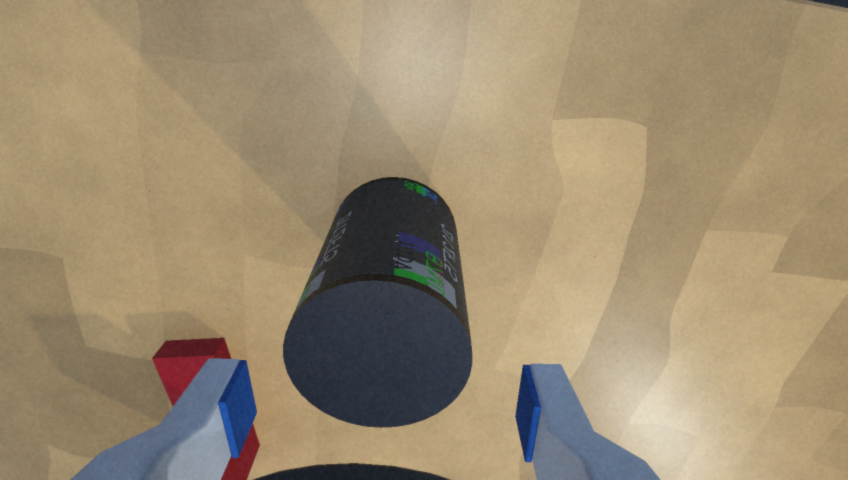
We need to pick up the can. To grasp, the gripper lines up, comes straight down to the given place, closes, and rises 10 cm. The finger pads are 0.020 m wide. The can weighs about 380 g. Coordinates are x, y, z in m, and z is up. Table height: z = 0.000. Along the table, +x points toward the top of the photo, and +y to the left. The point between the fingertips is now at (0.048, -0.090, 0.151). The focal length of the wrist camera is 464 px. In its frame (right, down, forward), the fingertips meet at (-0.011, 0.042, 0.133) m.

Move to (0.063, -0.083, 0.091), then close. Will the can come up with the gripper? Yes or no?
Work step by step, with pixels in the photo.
Open fingertips: (279, 242) and (476, 245)
Their height above the table: 0.091 m
Way in: clear.
The fingers overlap it by 0.019 m from their tips.
They only catch its edge, so the first finger pushes it aside.
Answer: No

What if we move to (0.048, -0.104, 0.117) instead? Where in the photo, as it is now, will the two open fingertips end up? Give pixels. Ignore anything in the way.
(325, 315) and (542, 318)

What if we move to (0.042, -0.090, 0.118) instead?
(286, 329) and (500, 332)

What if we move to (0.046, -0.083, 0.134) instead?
(249, 352) and (487, 356)

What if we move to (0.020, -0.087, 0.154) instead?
(253, 462) and (500, 466)

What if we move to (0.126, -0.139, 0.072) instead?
(425, 63) and (636, 66)

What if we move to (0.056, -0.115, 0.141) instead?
(342, 343) and (598, 347)

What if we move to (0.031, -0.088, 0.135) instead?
(272, 389) and (500, 393)

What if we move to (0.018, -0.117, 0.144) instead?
(356, 437) and (587, 440)
